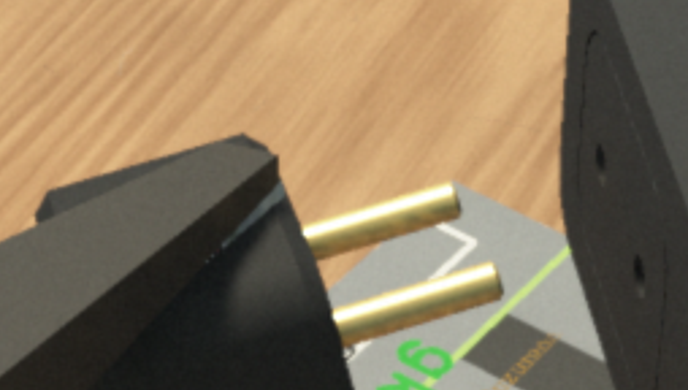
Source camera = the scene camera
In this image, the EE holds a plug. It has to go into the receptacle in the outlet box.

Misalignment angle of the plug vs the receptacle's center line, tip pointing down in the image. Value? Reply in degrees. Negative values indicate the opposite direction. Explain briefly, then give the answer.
Tip at (477, 238)
30 mm back along its center line: (215, 318)
If it were straight, that would be at (205, 267)
The difference has a component of 51.6 px down in the image
At about 9.21 px/mm, that's 51.6 / 9.21 = 5.6 mm
Its back end leans asin(5.6 / 30) = 11° that way, so its tip points up in the image
Answer: -11

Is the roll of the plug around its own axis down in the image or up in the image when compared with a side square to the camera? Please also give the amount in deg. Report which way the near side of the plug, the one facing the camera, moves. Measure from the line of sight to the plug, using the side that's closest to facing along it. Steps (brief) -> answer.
Across its tip, its midline runs from (474, 222) to (481, 254)
Square to the camera, that would run from (472, 220) to (483, 256)
So it's rolled about 31° down in the image
Answer: 31° down

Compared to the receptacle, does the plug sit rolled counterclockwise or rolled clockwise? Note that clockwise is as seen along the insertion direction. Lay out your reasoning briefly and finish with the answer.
Across its tip, its midline runs from (474, 222) to (481, 254)
Matched to the receptacle, that would run from (475, 225) to (480, 251)
So it's rolled about 13° counterclockwise
Answer: counterclockwise

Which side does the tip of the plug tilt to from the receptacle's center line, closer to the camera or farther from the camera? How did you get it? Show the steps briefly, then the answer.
If it were straight, the plug would be seen about 81° from end-on
It's seen about 84° from end-on
Its back end leans 84 - 81 = 3° farther from the camera, so its tip points closer to the camera
Answer: closer

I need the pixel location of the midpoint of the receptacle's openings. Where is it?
(619, 219)

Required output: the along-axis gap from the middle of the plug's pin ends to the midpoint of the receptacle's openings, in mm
16.1

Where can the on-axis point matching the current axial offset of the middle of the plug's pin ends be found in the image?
(478, 234)

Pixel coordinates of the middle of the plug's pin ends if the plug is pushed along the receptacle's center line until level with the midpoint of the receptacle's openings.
(618, 223)
